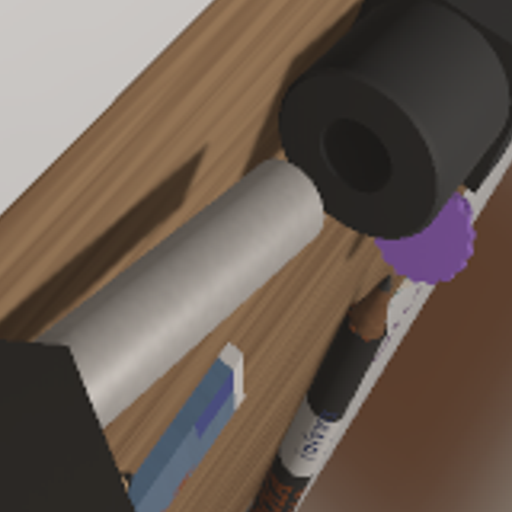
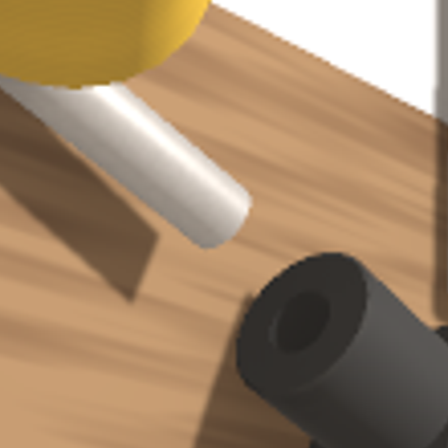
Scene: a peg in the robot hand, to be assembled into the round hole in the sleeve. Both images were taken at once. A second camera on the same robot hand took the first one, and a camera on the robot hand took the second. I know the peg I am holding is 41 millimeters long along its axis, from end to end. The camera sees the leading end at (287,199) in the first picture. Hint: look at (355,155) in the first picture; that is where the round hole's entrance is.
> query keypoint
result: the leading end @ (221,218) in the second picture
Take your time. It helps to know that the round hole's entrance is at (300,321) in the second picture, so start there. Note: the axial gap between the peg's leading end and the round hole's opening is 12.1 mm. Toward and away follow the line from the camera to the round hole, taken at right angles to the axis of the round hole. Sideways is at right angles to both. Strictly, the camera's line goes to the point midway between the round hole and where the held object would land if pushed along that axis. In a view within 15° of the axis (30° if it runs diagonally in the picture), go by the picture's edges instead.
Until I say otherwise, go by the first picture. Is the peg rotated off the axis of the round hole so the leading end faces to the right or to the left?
Right
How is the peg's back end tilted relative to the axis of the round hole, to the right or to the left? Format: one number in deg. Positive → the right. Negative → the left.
-4
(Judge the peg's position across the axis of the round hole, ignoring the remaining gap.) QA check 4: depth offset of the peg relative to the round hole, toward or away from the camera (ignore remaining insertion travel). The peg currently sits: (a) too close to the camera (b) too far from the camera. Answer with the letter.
a
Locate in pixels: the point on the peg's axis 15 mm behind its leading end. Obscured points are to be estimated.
(164,303)
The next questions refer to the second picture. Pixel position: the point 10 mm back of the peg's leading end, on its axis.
(140,150)
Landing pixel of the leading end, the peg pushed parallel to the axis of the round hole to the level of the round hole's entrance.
(304,291)
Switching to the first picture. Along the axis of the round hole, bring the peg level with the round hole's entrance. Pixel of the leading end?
(360,123)
